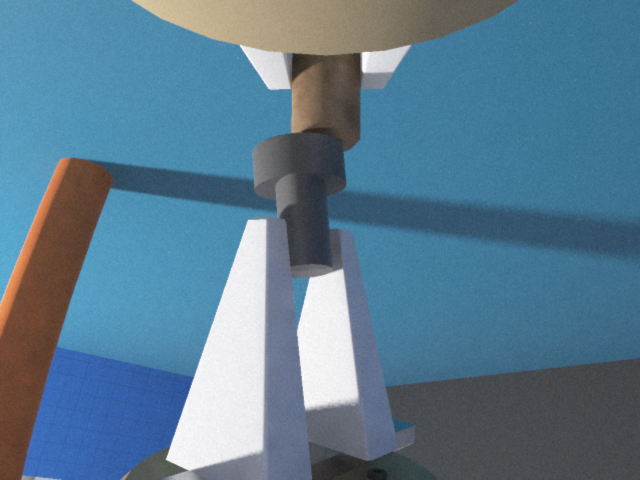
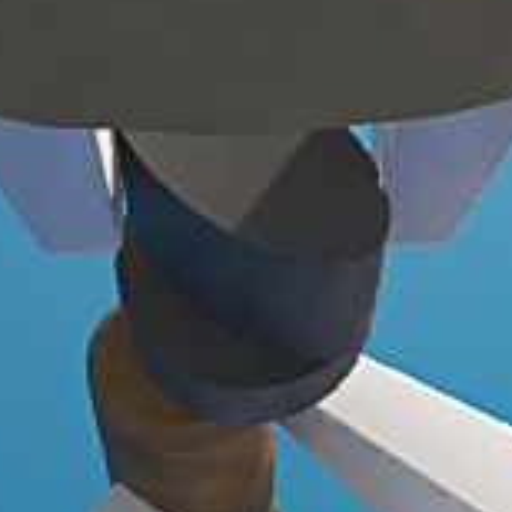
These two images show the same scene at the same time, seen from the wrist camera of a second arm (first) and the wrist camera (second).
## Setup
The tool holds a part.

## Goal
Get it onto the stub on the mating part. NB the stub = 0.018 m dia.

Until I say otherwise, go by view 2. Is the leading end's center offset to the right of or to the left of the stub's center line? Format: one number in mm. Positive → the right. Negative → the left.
6.5
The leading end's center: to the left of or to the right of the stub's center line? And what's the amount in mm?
Right, 6.5 mm
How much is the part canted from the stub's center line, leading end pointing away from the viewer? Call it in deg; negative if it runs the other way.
6
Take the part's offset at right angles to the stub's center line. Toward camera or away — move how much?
3.9 mm toward the camera.
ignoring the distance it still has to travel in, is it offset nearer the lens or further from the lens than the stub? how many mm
further from the lens, 3.9 mm
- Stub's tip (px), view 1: [326, 146]
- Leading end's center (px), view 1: [297, 150]
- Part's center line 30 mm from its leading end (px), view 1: [306, 266]
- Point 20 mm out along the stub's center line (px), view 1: [326, 222]
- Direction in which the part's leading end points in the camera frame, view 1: [-0.08, -0.98, 0.19]
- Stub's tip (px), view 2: [180, 355]
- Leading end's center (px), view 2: [248, 304]
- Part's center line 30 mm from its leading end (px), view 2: [248, 156]
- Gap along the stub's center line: 1.7 mm
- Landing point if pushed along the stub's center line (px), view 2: [248, 313]
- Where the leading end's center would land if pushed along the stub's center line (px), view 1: [297, 143]
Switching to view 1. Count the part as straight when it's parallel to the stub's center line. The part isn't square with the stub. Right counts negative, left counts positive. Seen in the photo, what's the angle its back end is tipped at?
-5°
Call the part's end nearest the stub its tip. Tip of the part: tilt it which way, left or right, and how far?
5° to the right
